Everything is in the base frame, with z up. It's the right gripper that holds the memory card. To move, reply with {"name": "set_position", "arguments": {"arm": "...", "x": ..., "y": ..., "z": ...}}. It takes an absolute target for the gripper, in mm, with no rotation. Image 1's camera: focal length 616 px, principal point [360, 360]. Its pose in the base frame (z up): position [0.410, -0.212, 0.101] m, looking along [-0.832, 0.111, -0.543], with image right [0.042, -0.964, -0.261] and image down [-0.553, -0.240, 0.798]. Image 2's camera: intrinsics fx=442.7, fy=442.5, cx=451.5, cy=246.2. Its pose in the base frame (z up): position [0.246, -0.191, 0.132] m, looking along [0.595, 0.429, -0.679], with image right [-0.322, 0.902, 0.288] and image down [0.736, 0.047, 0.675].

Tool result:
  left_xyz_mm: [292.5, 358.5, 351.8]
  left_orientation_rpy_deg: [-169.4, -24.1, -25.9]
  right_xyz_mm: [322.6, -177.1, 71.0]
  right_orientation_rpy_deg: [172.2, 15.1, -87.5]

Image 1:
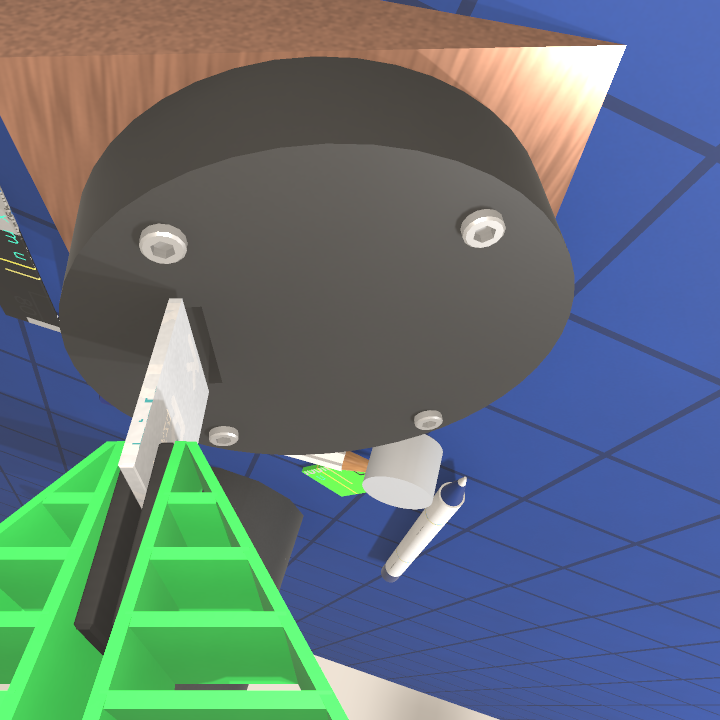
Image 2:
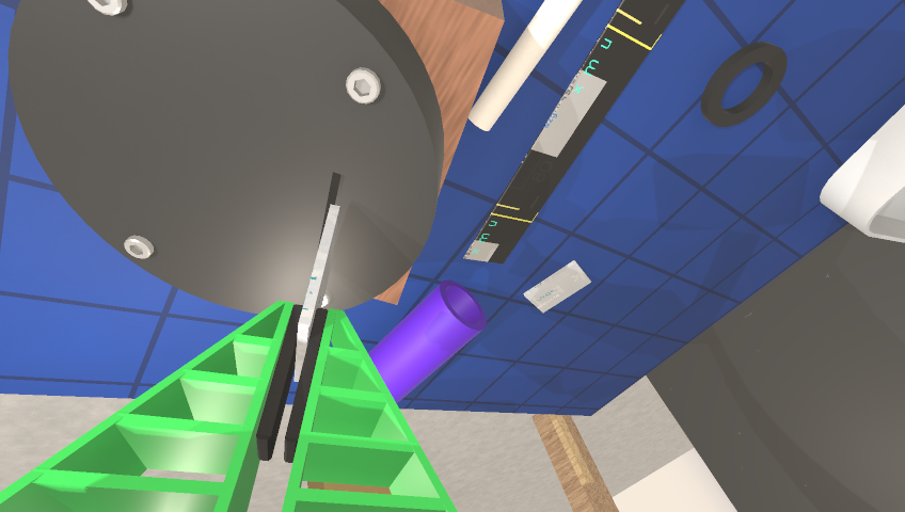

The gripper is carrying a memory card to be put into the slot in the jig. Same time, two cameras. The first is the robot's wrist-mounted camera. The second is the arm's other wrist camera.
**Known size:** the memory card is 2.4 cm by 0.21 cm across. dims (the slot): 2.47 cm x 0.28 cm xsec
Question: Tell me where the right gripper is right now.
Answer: [322.6, -177.1, 71.0]

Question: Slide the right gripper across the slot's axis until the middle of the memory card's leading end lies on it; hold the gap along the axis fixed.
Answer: {"name": "set_position", "arguments": {"arm": "right", "x": 317.9, "y": -178.6, "z": 70.4}}
